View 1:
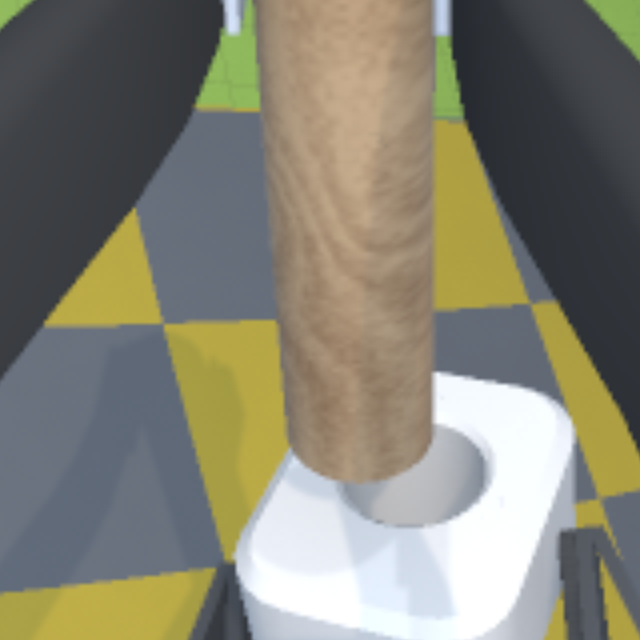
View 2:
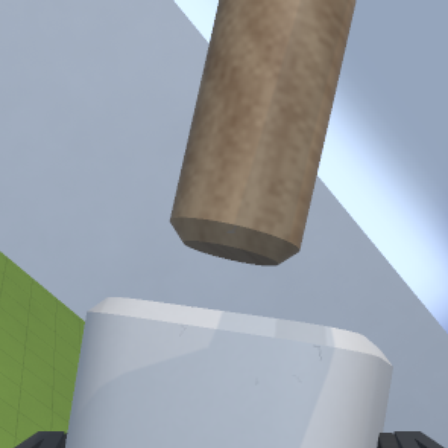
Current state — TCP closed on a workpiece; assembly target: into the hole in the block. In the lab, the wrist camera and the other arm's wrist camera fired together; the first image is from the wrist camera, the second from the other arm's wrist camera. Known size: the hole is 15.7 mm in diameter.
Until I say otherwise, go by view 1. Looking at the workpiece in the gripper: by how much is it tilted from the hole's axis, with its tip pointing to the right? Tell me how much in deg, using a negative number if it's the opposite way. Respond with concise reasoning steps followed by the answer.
Tip at (360, 441)
50 mm back along its center line: (345, 37)
If it were straight, that would be at (308, 33)
The difference has a component of 36.2 px to the right
At about 11.81 px/mm, that's 36.2 / 11.81 = 3.1 mm
Its back end leans asin(3.1 / 50) = 4° that way, so its tip points to the left
Answer: -4

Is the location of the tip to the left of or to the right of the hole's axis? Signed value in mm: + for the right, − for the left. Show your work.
Tip at (360, 441), hole at (413, 467)
Gap along the axis ≈ 7.7 mm
Pushed straight in, it lands at (367, 489)
Its miss has a component of 48.4 px to the left
Scale that way ≈ 9.33 px/mm
Offset = 48.4 / 9.33 = 5.2 mm
Answer: -5.2

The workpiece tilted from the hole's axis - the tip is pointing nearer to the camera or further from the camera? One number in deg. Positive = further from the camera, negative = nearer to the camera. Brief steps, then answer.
Tip at (360, 441)
50 mm back along its center line: (345, 37)
If it were straight, that would be at (308, 33)
The difference has a component of 6.6 px nearer to the camera
At about 6.08 px/mm, that's 6.6 / 6.08 = 1.1 mm
Its back end leans asin(1.1 / 50) = 1° that way, so its tip points further from the camera
Answer: 1

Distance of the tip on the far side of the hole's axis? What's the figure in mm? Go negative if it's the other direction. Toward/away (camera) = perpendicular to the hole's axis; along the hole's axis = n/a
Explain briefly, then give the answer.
View 1: tip at (360, 441), hole at (413, 467)
View 2: tip at (230, 253), hole at (260, 328)
Let g be the gap along the axis, d the offset away from view 1's camera, and s the offset to the right in view 1
s ≈ -5.2 mm
In view 1 it looks 3.3 mm out along the axis: 0.68 g + 0.74 d + 0.02 s = 3.3
In view 2 it looks 7.9 mm out along the axis: 1.0 g - 0.06 d - 0.01 s = 7.9
Solving: g = 7.7 mm, d = -2.5 mm
Answer: -2.5

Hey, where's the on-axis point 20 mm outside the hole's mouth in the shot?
(399, 334)

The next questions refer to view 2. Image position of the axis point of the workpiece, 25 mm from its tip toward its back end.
(279, 37)

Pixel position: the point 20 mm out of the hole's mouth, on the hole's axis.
(286, 161)

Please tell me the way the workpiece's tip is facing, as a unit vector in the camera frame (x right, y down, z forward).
[-0.22, 0.98, 0.01]

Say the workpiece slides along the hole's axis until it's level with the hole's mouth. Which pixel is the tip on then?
(220, 320)
